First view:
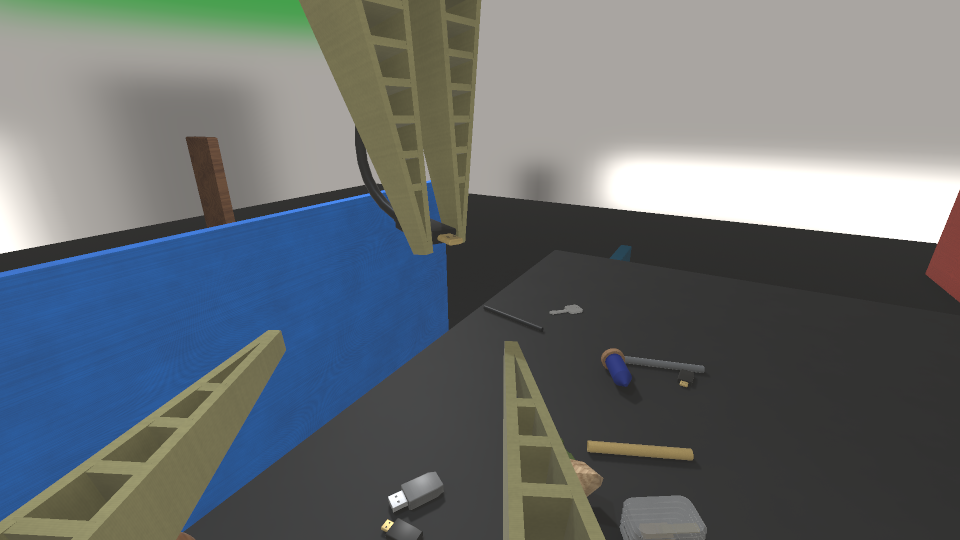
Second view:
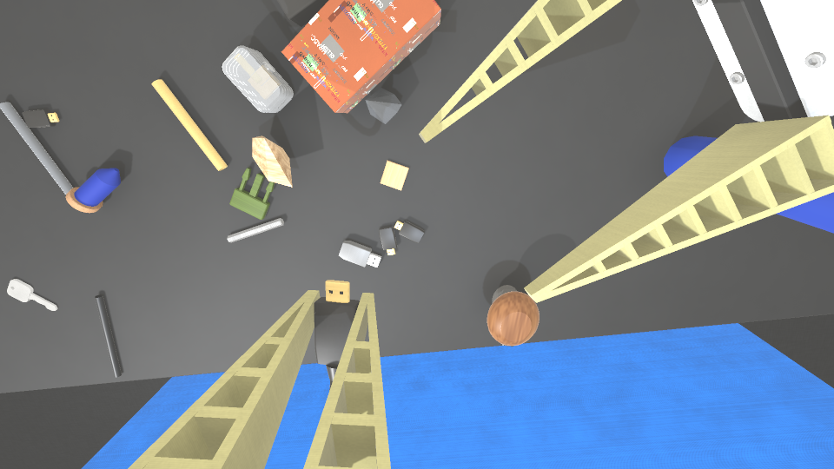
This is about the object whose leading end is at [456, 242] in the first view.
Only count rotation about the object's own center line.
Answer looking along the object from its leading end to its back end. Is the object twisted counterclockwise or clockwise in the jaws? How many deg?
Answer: Clockwise, 7 degrees
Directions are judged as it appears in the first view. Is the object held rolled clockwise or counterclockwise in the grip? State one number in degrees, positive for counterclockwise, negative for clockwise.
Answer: -7
